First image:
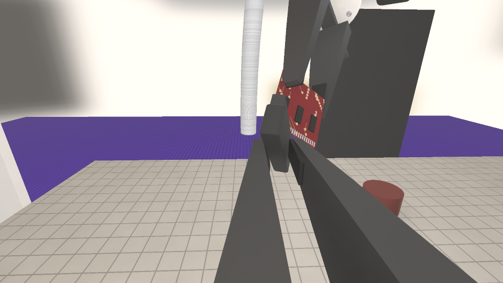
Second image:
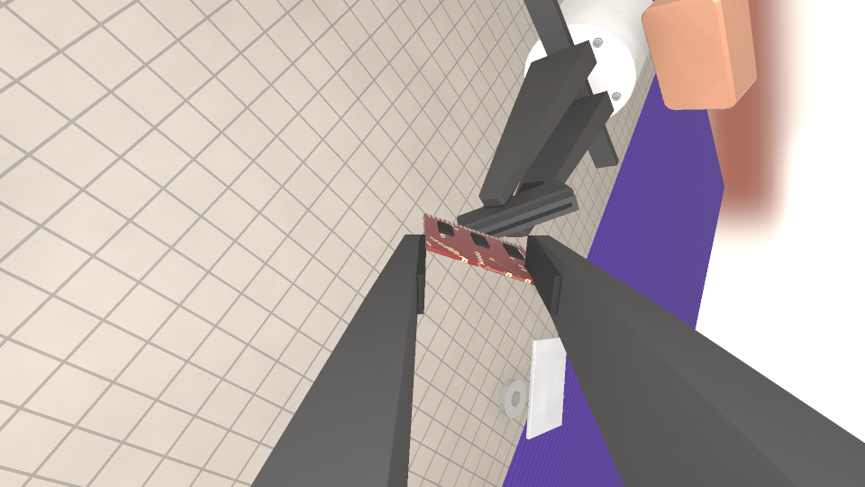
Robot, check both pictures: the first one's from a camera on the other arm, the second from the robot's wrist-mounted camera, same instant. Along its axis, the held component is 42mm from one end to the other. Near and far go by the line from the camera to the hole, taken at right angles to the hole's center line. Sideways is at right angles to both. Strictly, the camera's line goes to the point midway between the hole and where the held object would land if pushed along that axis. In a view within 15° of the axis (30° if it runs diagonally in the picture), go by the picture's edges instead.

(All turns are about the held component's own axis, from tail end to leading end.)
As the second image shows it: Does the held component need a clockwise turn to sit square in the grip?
no
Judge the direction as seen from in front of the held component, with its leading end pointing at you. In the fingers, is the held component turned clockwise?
no
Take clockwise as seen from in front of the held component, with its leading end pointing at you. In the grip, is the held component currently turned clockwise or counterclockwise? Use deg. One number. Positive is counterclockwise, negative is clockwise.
19
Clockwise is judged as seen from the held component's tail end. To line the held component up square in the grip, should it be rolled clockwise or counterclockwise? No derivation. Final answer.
counterclockwise
